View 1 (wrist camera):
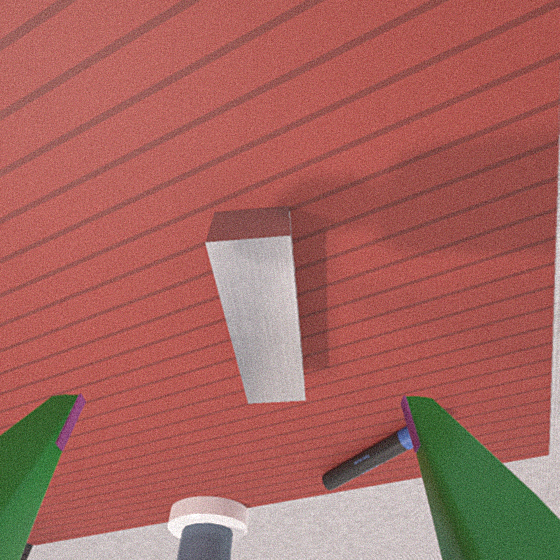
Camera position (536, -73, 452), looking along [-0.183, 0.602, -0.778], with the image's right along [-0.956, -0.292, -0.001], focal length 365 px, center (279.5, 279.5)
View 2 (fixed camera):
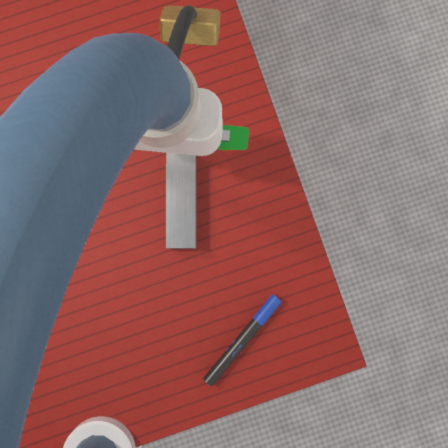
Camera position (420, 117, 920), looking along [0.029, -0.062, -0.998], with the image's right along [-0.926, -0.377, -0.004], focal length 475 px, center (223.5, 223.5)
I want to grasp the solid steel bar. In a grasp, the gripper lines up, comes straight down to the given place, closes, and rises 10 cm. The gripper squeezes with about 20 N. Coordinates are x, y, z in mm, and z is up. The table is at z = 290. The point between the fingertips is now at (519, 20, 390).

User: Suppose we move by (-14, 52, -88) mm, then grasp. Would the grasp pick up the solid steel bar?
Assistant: Yes.

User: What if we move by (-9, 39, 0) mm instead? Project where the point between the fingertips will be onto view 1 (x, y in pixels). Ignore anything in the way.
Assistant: (243, 462)

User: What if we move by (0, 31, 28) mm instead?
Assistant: (210, 543)
